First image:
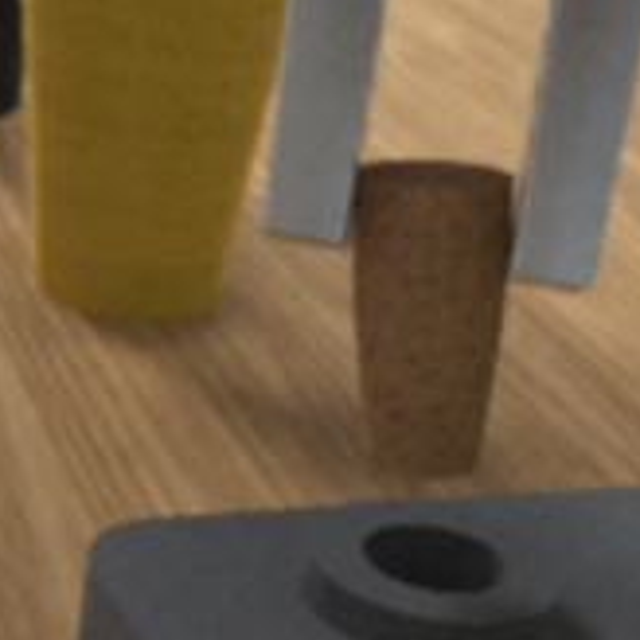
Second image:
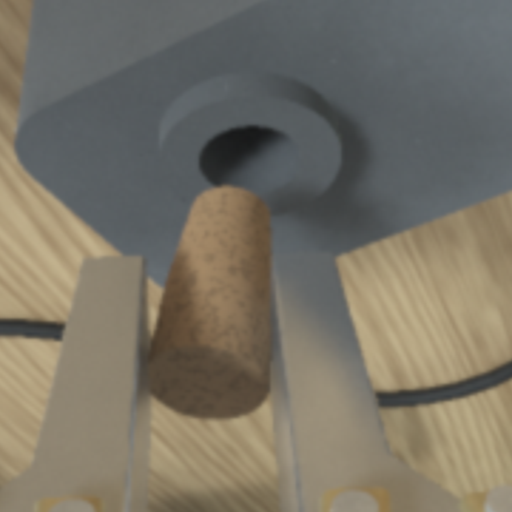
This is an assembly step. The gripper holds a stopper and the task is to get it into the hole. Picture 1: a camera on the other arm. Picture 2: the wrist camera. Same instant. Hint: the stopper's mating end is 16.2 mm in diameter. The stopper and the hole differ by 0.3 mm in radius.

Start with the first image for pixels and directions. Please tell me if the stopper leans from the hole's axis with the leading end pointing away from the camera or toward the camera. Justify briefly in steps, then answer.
If it were straight, the stopper would be seen about 67° from end-on
It's seen about 72° from end-on
Its back end leans 72 - 67 = 5° away from the camera, so its leading end points toward the camera
Answer: Toward
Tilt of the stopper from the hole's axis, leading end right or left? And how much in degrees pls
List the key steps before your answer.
Leading end at (422, 461)
30 mm back along its center line: (432, 193)
If it were straight, that would be at (470, 203)
The difference has a component of 38.7 px left
At about 9.5 px/mm, that's 38.7 / 9.5 = 4.1 mm
Its back end leans asin(4.1 / 30) = 8° that way, so its leading end points right
Answer: Right, 8°
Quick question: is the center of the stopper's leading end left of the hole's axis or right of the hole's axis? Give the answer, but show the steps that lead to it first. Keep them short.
Leading end at (422, 461), hole at (434, 557)
Gap along the axis ≈ 11.3 mm
Pushed straight in, it lands at (404, 552)
Its miss has a component of 30.7 px left
Scale that way ≈ 8.85 px/mm
Offset = 30.7 / 8.85 = 3.5 mm
Answer: Left
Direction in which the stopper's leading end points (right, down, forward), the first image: [0.02, 0.92, 0.40]
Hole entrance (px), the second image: (250, 161)
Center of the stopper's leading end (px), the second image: (230, 215)
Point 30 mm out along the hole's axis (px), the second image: (258, 314)
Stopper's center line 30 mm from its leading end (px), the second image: (208, 371)
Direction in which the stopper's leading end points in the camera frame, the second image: [0.09, -0.71, 0.70]
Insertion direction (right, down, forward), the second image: [-0.04, -0.77, 0.64]
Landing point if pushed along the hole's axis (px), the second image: (228, 161)
